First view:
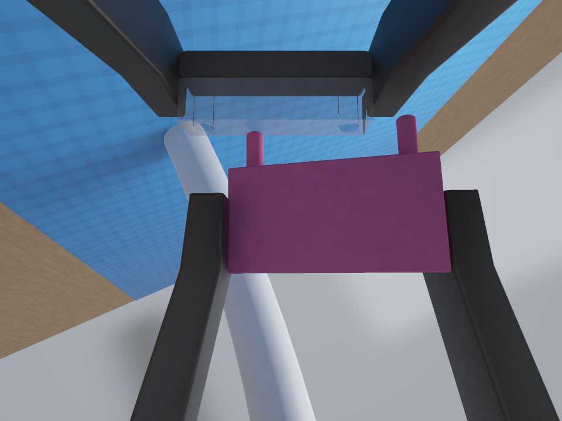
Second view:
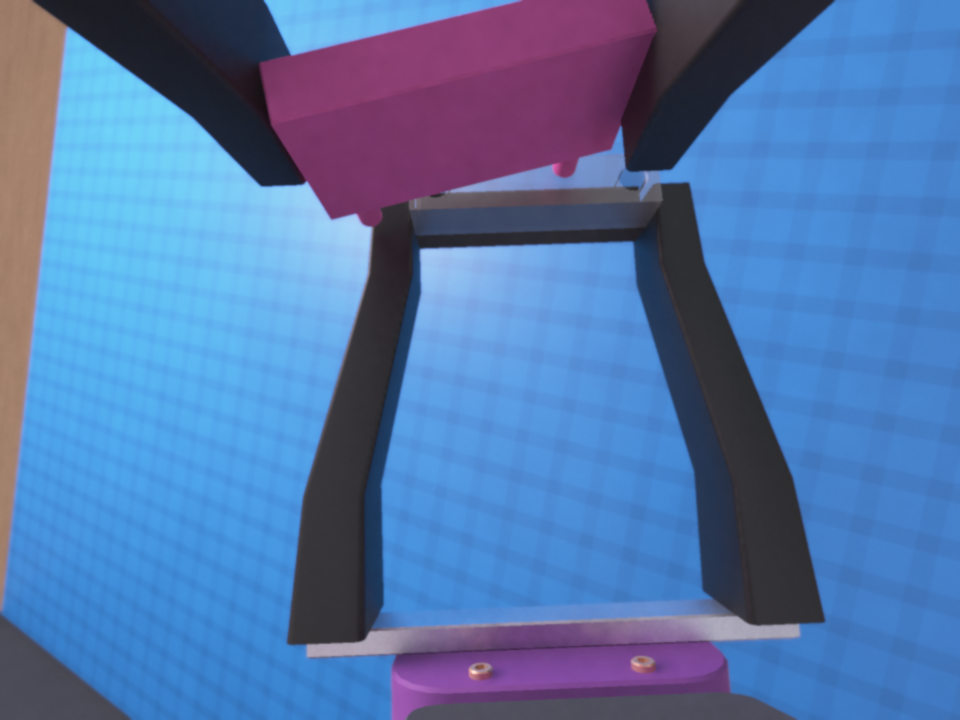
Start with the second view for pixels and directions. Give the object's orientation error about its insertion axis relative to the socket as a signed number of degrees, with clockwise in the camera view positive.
-13°
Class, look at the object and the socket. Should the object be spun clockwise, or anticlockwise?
clockwise
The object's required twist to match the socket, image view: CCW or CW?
CW
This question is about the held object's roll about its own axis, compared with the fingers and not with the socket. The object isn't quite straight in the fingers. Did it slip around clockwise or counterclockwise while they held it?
It slipped around counterclockwise, 13 degrees.
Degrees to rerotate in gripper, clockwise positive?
+13°
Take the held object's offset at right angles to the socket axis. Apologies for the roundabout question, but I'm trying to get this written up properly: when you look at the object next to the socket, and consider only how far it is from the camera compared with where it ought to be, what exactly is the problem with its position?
It's too close to the camera
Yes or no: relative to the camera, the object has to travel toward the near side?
No
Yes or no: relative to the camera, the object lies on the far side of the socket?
No
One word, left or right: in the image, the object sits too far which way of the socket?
left
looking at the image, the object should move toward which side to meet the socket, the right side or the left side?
the right side
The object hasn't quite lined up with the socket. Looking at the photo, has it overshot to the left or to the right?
It has overshot to the left.
